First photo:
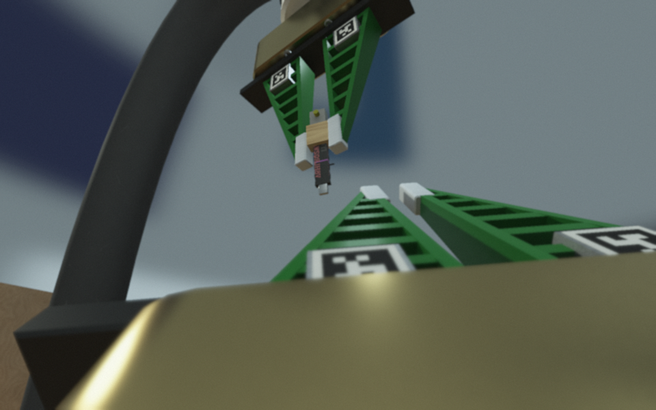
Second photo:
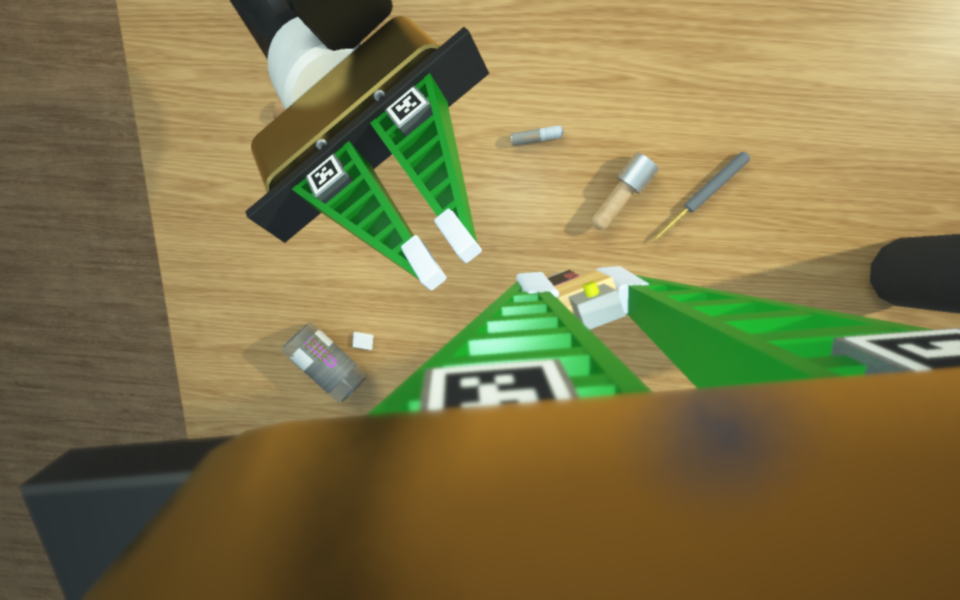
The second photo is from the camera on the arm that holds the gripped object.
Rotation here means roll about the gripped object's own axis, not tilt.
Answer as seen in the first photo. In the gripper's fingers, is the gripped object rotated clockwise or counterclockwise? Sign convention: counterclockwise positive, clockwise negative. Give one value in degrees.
-18
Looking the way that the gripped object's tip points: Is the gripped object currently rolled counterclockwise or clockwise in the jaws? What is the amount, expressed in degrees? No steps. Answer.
18° counterclockwise
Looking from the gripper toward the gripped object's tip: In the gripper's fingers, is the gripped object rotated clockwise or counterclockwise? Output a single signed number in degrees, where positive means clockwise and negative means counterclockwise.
-18
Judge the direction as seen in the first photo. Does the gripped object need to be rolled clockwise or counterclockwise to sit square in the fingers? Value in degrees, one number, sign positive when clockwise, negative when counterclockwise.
-18
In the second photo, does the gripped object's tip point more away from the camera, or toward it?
away
